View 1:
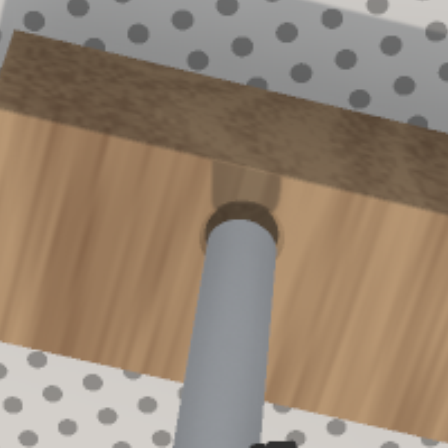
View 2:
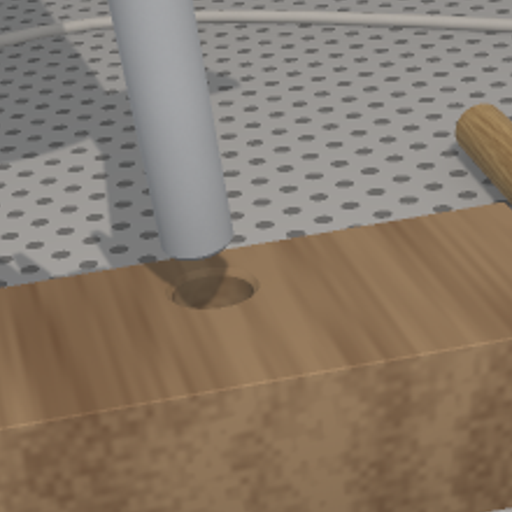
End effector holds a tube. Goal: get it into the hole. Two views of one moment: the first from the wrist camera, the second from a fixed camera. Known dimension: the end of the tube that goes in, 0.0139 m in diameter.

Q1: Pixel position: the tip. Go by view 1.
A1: [242, 245]
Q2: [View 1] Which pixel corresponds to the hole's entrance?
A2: [241, 238]
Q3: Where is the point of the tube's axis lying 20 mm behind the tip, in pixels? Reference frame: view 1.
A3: [232, 318]
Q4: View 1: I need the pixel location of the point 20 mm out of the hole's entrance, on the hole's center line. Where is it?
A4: [247, 303]
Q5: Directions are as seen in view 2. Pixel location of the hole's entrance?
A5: [212, 287]
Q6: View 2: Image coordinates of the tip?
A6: [197, 242]
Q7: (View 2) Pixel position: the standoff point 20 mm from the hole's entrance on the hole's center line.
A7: [204, 187]
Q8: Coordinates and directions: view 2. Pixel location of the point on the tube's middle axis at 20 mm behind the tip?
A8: [178, 146]
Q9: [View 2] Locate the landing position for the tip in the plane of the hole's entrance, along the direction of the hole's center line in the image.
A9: [200, 280]
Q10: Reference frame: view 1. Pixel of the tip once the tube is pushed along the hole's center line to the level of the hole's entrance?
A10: [240, 221]
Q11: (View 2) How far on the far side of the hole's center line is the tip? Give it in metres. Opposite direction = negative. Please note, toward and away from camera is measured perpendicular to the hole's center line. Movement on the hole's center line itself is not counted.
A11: 0.003
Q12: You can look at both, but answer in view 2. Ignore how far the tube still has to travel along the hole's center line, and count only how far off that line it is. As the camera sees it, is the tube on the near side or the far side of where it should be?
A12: the far side
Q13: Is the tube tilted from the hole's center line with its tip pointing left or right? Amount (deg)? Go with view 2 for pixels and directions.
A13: 6° right
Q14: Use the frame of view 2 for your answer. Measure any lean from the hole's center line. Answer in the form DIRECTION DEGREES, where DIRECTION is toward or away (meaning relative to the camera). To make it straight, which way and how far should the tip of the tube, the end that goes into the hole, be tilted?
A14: toward 6
